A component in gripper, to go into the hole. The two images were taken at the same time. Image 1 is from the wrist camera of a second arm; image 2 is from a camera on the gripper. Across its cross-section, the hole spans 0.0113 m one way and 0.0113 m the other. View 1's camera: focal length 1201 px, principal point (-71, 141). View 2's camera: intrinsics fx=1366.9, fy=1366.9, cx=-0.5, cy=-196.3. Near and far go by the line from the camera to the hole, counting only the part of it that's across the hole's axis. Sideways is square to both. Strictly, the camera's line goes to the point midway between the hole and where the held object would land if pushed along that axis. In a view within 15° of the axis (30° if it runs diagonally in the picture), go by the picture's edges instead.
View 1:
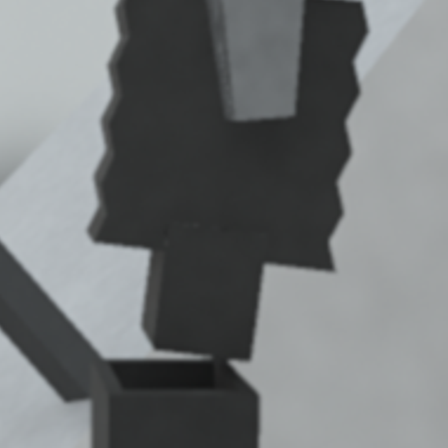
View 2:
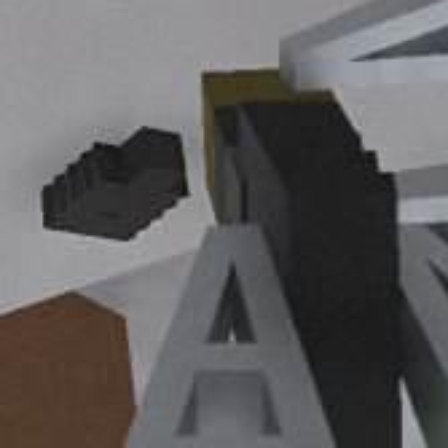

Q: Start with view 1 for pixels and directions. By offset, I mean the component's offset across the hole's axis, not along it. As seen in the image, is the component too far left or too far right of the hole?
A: Too far right

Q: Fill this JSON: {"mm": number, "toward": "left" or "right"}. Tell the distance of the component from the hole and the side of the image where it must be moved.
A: {"mm": 2.3, "toward": "left"}

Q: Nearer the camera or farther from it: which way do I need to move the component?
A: Nearer the camera.

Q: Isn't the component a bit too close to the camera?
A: No

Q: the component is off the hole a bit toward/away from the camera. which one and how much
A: away, 3.2 mm

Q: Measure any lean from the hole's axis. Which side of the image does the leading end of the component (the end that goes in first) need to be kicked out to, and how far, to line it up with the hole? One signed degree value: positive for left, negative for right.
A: -7°

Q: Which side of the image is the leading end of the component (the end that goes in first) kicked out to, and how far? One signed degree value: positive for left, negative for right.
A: 7°

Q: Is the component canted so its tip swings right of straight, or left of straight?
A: Left
